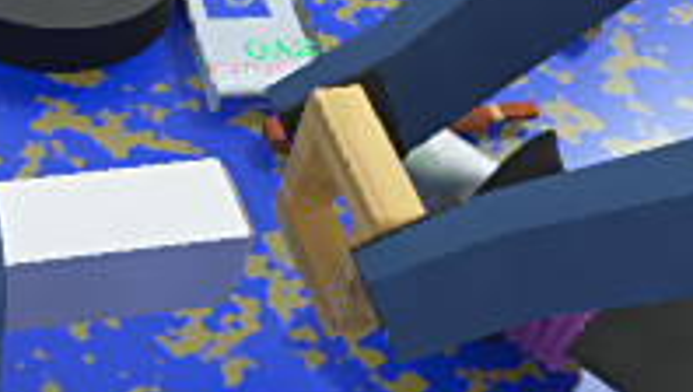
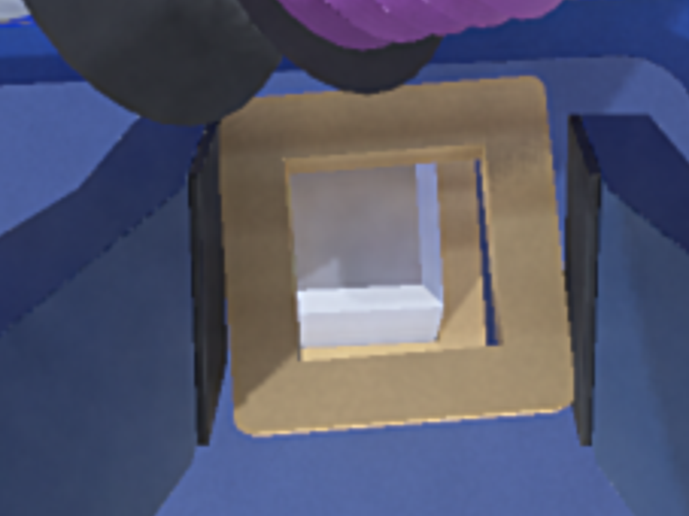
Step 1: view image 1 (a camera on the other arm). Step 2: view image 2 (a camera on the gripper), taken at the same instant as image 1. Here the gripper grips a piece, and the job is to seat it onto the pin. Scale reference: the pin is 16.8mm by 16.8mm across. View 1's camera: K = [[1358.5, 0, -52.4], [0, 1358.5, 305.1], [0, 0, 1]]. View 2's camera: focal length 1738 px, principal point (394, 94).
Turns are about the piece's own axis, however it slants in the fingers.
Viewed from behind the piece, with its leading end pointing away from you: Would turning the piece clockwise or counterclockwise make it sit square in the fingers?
clockwise

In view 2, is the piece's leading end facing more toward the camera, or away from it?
away

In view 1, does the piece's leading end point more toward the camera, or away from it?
toward

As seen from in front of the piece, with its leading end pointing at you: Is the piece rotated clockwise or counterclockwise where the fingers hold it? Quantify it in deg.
clockwise, 5°

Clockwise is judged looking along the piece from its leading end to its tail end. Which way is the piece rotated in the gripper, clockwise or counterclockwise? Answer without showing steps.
clockwise

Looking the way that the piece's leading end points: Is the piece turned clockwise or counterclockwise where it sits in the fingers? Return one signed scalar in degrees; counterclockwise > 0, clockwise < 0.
5
